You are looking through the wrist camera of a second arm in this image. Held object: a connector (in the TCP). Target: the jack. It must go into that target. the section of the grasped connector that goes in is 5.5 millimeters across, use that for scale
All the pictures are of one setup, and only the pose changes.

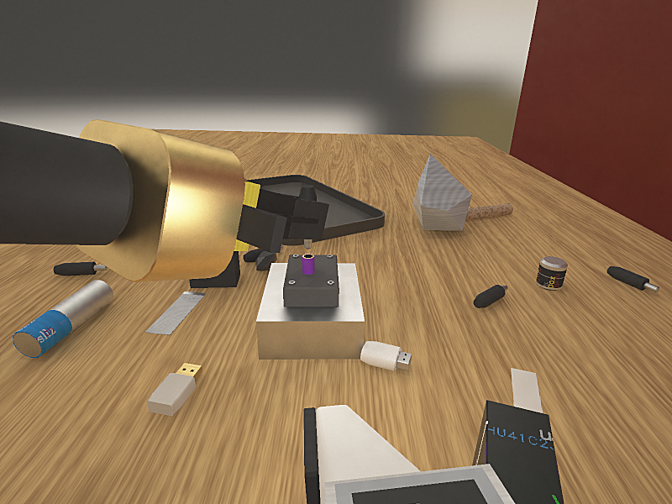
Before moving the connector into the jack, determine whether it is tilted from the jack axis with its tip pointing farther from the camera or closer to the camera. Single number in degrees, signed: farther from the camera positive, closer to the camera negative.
0

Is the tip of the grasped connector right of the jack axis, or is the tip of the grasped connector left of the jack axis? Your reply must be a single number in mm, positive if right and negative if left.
0.0

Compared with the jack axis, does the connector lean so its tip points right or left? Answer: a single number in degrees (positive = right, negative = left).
0
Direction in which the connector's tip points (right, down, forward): [-0.02, 0.91, 0.41]

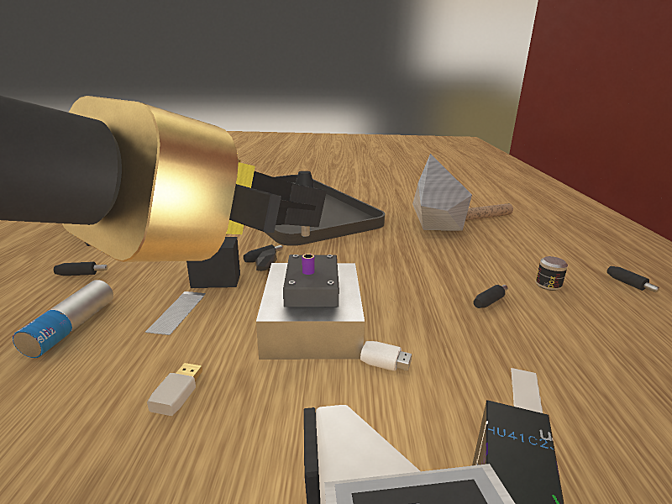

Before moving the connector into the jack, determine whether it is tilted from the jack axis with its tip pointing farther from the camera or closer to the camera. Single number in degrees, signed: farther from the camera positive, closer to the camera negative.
0

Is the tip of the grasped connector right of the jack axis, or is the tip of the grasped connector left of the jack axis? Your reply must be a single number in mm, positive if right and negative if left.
-1.9

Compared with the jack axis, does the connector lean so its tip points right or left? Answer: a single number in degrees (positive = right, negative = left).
0
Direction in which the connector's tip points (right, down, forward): [-0.02, 0.91, 0.41]

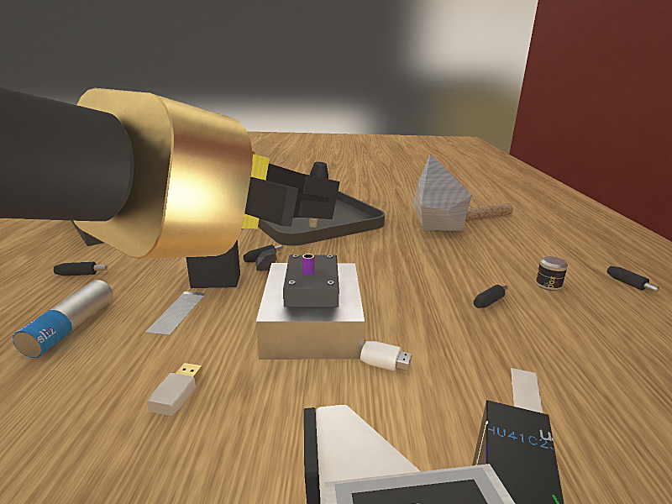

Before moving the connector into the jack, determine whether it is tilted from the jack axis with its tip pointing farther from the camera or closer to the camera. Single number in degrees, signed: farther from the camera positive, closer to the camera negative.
6

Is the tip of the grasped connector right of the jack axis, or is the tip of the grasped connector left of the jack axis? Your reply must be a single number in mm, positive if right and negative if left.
3.0

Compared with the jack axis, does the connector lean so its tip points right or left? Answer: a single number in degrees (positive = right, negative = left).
-7
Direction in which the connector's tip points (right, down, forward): [-0.14, 0.86, 0.49]

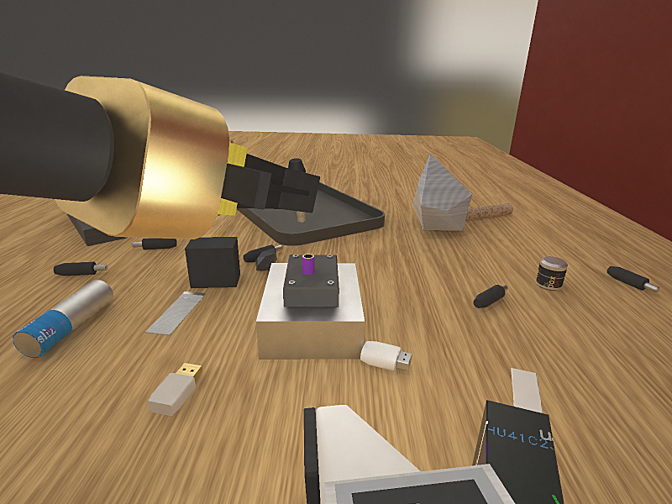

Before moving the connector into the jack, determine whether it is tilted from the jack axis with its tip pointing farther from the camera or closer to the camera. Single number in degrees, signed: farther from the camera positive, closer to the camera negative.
8

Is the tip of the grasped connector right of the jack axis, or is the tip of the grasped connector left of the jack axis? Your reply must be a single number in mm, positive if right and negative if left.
-4.3

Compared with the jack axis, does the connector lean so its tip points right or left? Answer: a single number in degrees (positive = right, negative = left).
4
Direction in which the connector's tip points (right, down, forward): [0.05, 0.84, 0.53]

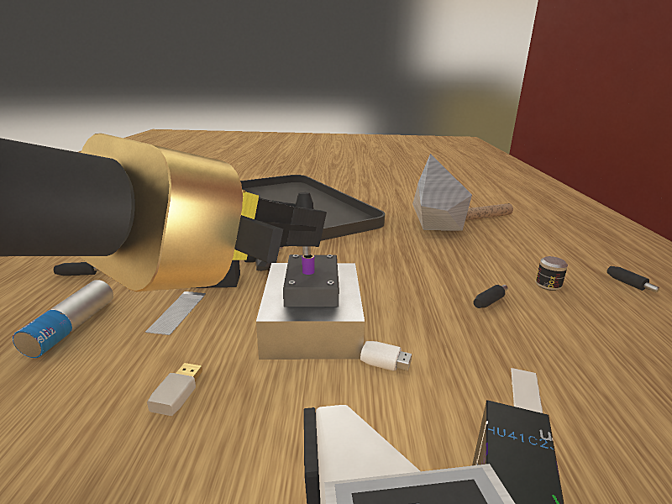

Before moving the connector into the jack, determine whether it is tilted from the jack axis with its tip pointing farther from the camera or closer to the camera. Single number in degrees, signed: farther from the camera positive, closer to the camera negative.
-7

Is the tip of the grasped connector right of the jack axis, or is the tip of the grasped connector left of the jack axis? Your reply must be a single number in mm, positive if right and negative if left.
-0.9

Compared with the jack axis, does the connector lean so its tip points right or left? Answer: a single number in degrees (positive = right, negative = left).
2
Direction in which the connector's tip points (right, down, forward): [0.03, 0.96, 0.29]

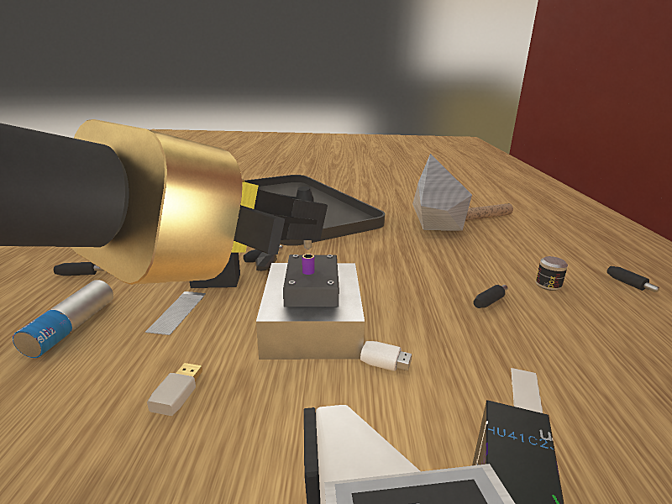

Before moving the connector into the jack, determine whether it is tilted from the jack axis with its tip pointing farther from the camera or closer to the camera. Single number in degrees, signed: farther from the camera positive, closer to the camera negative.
6

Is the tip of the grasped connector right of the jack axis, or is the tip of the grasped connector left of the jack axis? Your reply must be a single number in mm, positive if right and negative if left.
-0.1

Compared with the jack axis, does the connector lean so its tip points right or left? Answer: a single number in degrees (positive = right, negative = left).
3
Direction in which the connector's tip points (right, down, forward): [0.03, 0.87, 0.50]

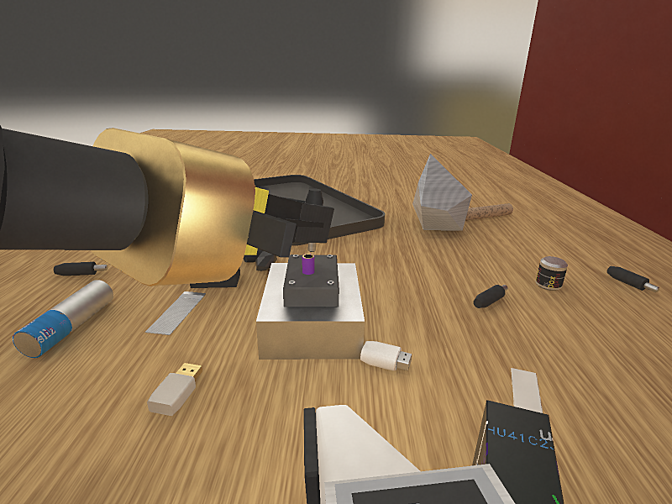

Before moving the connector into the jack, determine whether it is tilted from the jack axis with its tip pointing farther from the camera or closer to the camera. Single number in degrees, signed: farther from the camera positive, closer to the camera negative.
-3

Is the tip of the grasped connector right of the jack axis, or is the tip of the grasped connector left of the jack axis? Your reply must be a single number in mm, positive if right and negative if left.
2.4

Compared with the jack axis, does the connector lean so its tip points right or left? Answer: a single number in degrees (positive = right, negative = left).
-3
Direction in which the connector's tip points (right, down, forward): [-0.07, 0.94, 0.35]

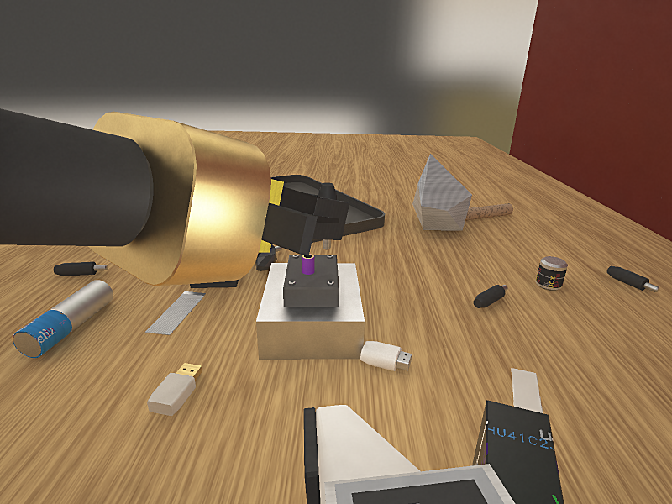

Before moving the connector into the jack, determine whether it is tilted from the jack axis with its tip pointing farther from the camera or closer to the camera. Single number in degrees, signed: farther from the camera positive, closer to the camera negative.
0

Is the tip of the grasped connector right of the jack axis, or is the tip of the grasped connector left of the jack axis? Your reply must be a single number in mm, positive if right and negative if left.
12.2

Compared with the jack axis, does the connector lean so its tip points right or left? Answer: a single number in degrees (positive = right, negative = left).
0
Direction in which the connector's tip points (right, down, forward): [-0.02, 0.91, 0.41]
